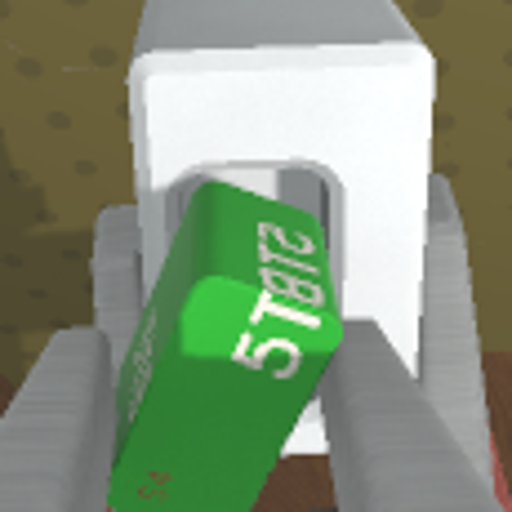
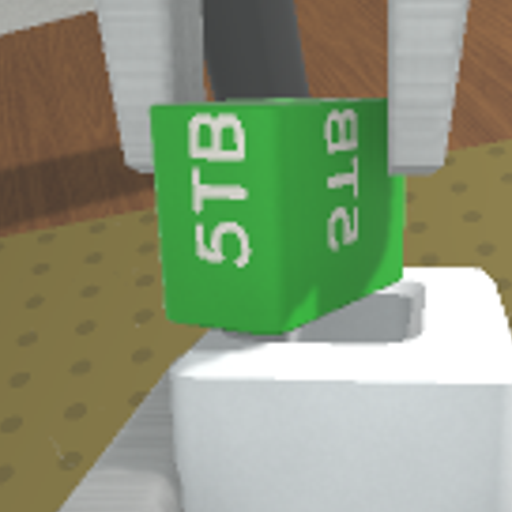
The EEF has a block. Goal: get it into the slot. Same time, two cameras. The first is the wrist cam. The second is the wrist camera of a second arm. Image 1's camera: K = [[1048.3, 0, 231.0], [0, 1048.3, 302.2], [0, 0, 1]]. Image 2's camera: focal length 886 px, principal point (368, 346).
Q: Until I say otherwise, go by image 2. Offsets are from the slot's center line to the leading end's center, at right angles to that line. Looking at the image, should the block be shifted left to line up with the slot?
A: No
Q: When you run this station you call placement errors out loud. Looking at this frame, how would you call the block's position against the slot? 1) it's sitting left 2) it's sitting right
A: 1
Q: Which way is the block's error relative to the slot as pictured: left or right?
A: Left
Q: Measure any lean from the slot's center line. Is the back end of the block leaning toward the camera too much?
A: Yes
